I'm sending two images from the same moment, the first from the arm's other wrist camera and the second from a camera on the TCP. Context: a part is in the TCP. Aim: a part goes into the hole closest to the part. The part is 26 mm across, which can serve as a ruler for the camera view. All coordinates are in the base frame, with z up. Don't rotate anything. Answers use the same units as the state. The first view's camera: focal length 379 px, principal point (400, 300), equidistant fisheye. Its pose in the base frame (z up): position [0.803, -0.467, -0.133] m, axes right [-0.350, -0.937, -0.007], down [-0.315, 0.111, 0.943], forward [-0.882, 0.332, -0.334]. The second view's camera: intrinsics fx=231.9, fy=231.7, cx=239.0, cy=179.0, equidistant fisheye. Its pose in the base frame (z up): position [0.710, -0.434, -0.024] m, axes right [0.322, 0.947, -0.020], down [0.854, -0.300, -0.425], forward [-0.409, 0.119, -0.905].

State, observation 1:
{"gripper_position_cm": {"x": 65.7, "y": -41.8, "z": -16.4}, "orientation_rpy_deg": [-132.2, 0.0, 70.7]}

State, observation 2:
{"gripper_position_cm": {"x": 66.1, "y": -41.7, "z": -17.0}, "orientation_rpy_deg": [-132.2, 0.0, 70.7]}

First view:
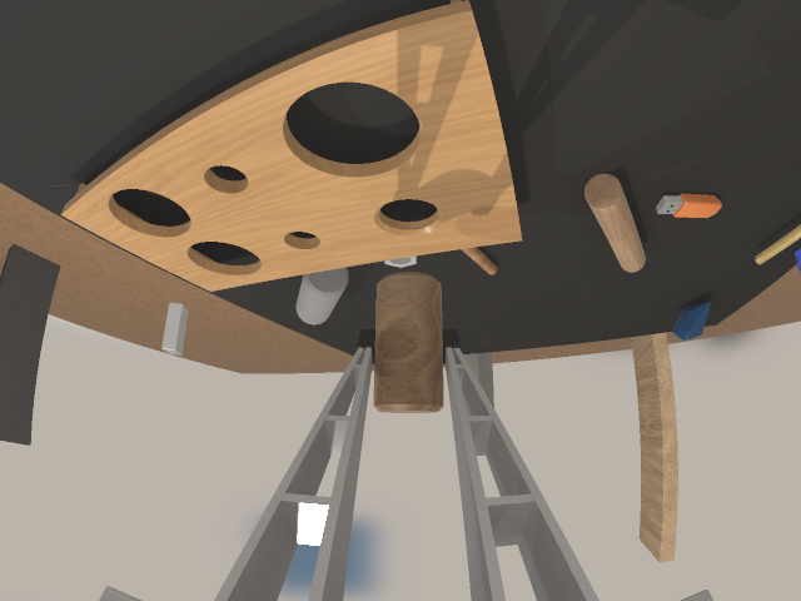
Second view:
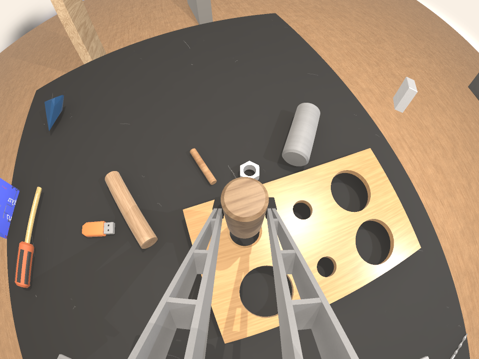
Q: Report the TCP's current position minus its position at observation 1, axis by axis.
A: {"x": 0.4, "y": 0.1, "z": -0.6}
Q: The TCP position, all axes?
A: {"x": 66.1, "y": -41.7, "z": -17.0}
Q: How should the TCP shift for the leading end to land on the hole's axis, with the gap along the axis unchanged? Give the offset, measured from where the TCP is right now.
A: {"x": 0.0, "y": 0.0, "z": 0.0}
